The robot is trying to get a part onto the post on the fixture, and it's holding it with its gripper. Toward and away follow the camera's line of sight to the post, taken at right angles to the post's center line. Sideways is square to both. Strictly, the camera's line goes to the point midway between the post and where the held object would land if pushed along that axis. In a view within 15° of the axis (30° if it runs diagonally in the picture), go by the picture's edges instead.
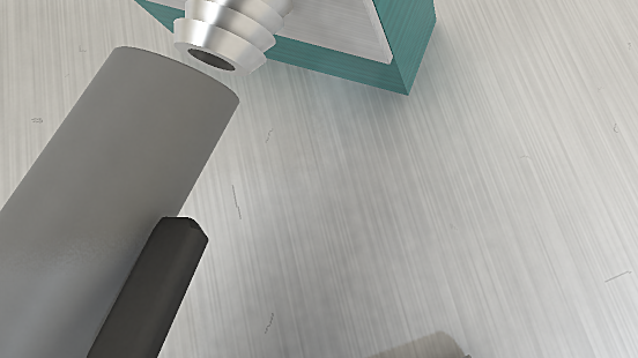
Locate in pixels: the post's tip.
[211, 60]

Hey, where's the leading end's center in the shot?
[180, 76]

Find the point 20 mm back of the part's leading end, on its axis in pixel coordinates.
[107, 194]

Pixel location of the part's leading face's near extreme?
[186, 64]

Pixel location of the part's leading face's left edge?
[114, 48]

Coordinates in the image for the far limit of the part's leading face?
[175, 87]

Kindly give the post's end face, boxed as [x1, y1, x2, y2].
[174, 42, 247, 76]

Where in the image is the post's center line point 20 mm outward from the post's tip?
[149, 170]

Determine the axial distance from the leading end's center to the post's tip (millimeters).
5.1

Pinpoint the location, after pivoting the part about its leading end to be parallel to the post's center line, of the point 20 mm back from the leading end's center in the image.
[111, 195]

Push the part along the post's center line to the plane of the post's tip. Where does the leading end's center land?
[195, 50]

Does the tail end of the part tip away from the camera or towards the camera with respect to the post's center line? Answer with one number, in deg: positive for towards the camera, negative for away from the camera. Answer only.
1

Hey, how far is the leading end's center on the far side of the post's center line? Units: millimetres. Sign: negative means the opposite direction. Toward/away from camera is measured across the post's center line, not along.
-2.0

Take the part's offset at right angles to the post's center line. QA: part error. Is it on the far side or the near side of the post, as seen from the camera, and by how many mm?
Near side, 2.0 mm
